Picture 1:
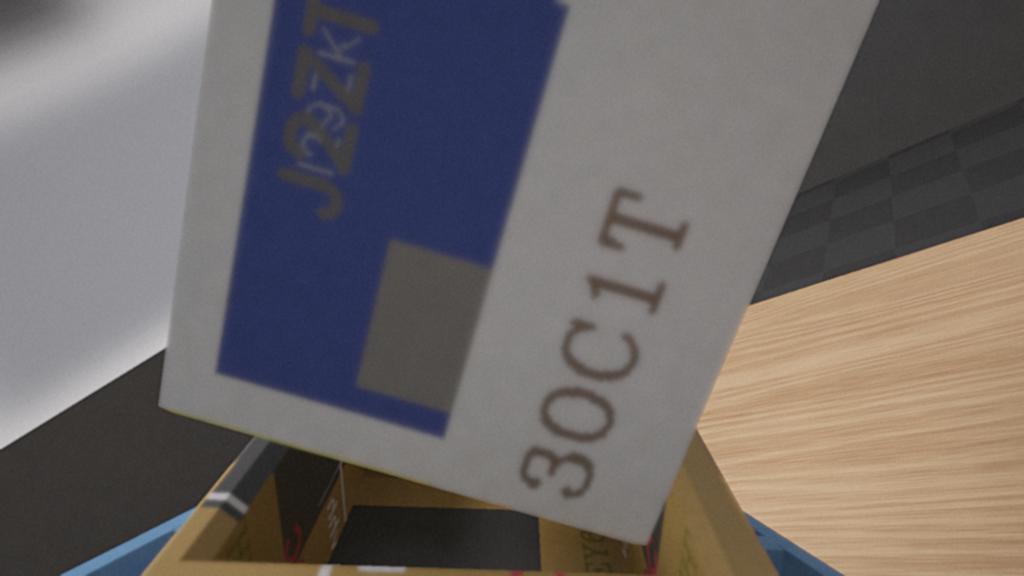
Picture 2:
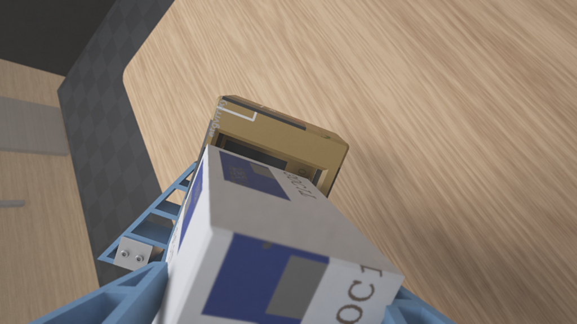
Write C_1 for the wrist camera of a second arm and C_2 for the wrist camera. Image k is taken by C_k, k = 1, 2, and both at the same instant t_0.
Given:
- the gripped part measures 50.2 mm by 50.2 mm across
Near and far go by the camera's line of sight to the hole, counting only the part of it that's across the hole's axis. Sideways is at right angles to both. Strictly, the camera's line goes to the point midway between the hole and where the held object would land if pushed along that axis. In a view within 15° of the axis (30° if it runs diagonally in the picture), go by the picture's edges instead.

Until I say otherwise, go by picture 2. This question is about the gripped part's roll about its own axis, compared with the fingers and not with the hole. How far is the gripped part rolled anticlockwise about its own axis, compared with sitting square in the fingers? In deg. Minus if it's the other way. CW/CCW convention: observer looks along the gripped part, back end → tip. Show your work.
Across its tip, its midline runs from [190, 195] to [285, 222]
Square in the fingers, that would run from [187, 213] to [289, 206]
So it's rolled about 21° clockwise
Answer: -21
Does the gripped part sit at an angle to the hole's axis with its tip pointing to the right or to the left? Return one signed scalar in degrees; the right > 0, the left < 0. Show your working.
Tip at [240, 209]
50 mm back along its center line: [257, 273]
If it were straight, that would be at [215, 270]
The difference has a component of 40.3 px to the right
At about 3.14 px/mm, that's 40.3 / 3.14 = 12.8 mm
Its back end leans asin(12.8 / 50) = 15° that way, so its tip points to the left
Answer: -15
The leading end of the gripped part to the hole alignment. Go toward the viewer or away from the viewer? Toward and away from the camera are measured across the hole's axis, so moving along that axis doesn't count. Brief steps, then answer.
Picture 2: tip at [240, 209], hole at [253, 201]
Picture 1: tip at [445, 379], hole at [477, 418]
Let g be the gap along the axis, d the offset away from picture 2's camera, and s the offset to the right in picture 2
s ≈ -4.4 mm
In picture 2 it looks 5.5 mm out along the axis: 0.37 g + 0.93 d + 0.04 s = 5.5
In picture 1 it looks 5.5 mm out along the axis: 0.85 g - 0.53 d - 0.04 s = 5.5
Solving: g = 8.1 mm, d = 2.9 mm
Answer: toward
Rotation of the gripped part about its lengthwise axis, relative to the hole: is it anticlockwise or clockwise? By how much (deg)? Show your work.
Across its tip, its midline runs from [190, 195] to [285, 222]
Matched to the hole, that would run from [189, 197] to [286, 220]
So it's rolled about 3° clockwise
Answer: 3° clockwise
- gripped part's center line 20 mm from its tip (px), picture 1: [482, 249]
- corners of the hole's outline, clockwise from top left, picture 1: [354, 342], [619, 349], [709, 562], [208, 547]
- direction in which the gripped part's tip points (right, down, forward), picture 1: [-0.28, 0.93, 0.25]
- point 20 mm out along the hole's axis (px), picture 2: [247, 217]
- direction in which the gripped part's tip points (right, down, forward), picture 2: [-0.25, -0.26, 0.93]
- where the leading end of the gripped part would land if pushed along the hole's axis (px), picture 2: [243, 203]
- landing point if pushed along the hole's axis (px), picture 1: [446, 427]
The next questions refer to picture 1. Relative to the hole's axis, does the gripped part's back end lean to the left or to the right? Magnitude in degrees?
15° right
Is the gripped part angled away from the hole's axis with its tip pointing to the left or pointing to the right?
left
